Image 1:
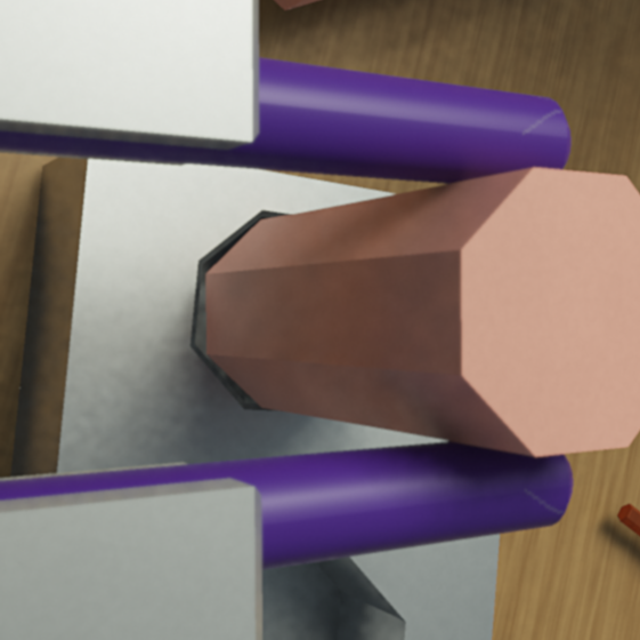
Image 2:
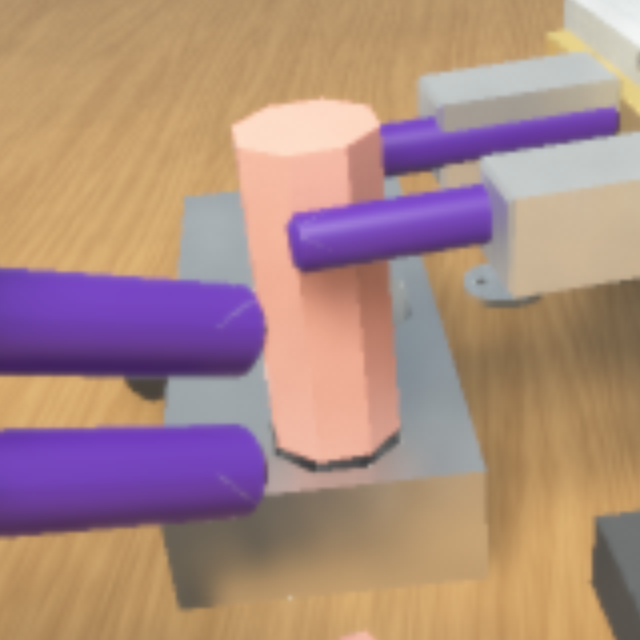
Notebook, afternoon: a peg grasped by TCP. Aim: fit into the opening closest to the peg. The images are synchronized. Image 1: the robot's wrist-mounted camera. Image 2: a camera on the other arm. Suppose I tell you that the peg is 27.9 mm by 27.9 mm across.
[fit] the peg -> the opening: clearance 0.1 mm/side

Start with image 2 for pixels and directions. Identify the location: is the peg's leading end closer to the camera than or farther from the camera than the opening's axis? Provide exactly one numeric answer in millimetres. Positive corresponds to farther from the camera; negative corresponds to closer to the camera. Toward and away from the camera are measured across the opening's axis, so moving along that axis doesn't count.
0.1

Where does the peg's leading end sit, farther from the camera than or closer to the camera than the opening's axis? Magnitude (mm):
0.1 mm farther
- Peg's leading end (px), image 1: (298, 313)
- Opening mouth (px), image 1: (292, 312)
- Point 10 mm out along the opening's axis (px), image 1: (319, 312)
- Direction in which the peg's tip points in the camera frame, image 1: [-0.60, 0.00, 0.80]
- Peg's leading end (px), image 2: (335, 422)
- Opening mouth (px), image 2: (335, 430)
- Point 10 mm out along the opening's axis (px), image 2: (332, 395)
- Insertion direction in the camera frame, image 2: [0.11, 0.82, 0.56]
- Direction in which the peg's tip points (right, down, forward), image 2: [0.11, 0.82, 0.56]
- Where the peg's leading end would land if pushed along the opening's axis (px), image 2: (335, 430)
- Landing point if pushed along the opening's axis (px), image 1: (292, 313)

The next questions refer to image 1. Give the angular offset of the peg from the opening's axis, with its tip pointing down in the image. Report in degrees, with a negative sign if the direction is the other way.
0.0
